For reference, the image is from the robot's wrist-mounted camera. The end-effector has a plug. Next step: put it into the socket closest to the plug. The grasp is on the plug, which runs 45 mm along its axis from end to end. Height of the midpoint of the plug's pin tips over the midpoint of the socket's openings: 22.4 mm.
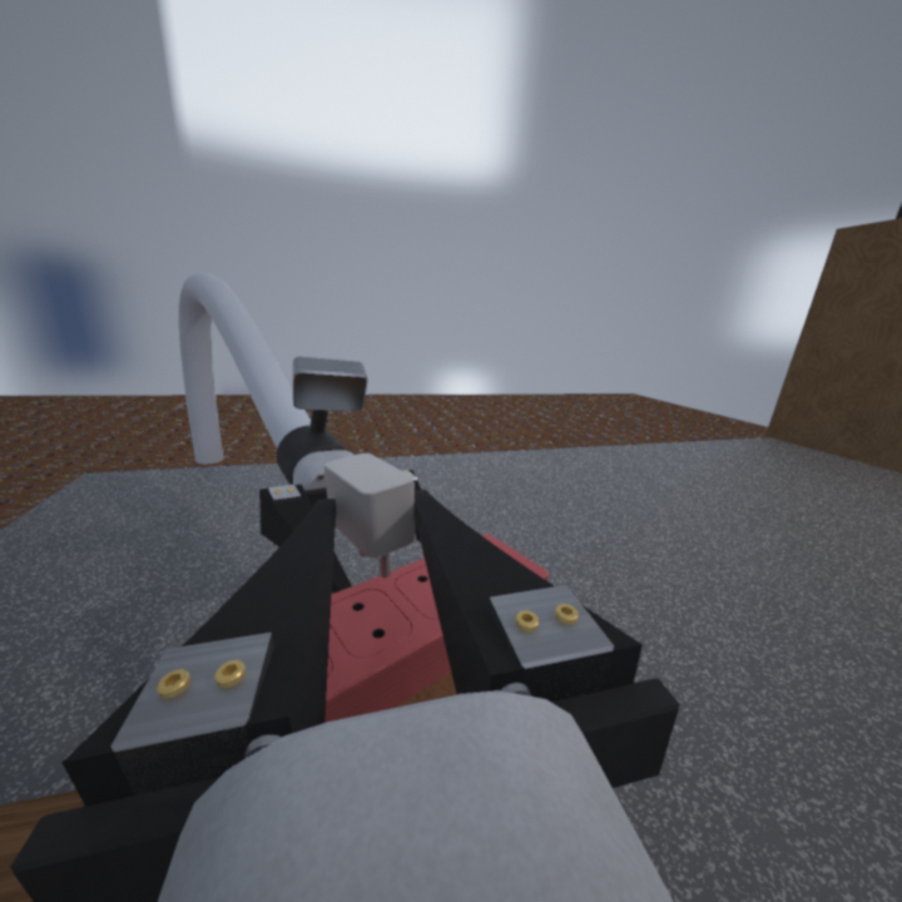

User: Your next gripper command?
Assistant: Tilt the plug's tail end 3 degrees right, pivoting on its lower end. Shift the plug 3.0 mm left and 7.8 mm to the near side. Then push it straight in.
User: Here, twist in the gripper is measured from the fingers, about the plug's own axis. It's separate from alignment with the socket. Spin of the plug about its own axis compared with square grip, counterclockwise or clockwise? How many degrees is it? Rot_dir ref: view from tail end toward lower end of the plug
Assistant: Counterclockwise, 27 degrees
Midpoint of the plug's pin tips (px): x=374, y=564
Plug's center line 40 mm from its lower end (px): x=367, y=481
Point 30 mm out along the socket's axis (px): x=367, y=561
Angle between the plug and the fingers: 90 degrees
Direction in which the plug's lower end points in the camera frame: [0.01, 0.94, 0.35]
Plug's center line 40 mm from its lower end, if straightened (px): x=373, y=480
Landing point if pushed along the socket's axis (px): x=374, y=606
